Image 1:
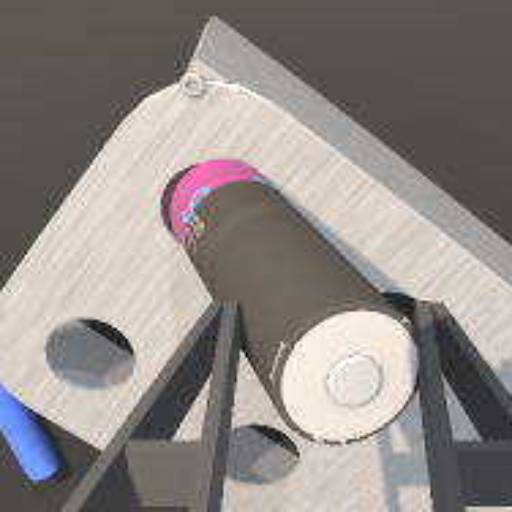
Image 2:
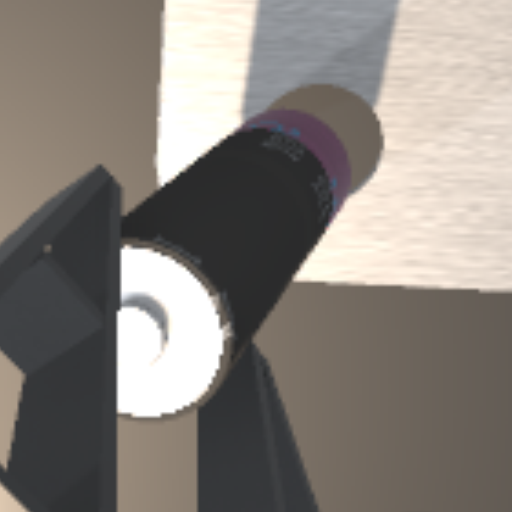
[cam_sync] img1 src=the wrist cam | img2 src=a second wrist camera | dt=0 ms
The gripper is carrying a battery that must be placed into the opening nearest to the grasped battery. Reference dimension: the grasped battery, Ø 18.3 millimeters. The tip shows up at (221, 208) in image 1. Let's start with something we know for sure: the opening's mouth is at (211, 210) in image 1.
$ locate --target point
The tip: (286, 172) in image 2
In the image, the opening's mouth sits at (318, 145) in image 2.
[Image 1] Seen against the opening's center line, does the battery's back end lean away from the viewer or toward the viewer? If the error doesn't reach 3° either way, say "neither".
toward
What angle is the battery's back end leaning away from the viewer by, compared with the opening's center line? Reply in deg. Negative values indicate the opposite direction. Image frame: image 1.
-12
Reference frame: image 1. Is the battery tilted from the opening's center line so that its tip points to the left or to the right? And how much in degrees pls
left, 16°
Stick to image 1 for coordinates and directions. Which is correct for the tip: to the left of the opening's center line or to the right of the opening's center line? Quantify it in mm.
right, 1.6 mm
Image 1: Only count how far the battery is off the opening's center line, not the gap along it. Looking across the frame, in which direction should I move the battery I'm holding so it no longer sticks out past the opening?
To the left.
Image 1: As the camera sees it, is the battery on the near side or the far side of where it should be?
the near side
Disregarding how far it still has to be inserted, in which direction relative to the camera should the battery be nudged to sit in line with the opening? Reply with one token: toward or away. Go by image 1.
away
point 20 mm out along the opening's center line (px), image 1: (199, 263)
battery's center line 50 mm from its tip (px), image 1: (310, 324)
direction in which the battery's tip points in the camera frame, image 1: [-0.32, -0.42, 0.85]
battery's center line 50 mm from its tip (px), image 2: (182, 283)
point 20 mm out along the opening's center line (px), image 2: (334, 205)
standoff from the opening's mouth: 8.5 mm
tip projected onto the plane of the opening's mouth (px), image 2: (281, 148)
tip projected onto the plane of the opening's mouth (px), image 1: (225, 187)
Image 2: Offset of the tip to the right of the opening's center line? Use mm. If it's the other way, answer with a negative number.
-5.3
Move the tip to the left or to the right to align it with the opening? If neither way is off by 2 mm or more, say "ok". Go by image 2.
right
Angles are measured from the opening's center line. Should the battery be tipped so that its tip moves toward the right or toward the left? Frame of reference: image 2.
Its tip should move toward the left.
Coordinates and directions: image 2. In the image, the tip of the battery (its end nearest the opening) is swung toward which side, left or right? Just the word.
right
